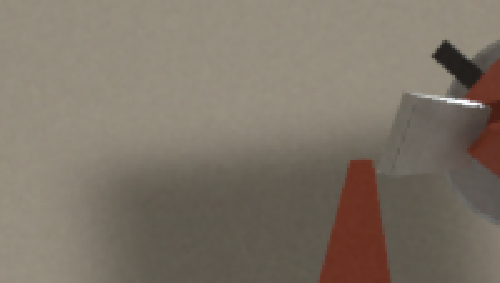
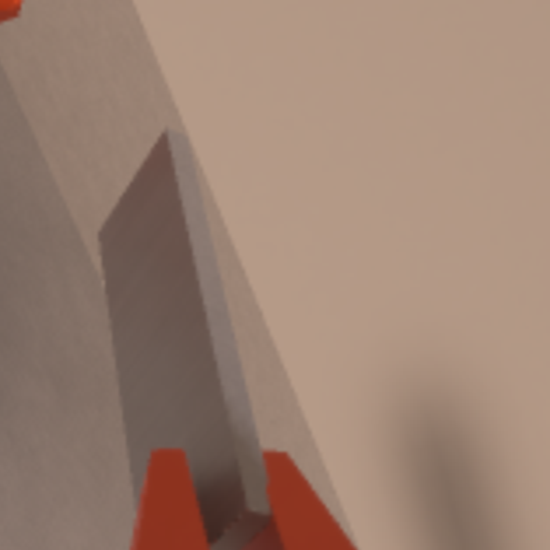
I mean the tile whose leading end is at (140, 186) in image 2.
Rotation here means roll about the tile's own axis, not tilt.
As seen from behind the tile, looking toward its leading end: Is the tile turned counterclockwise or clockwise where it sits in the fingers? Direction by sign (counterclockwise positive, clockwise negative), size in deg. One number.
-22.3
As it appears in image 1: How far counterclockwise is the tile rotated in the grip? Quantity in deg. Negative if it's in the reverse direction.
22.3
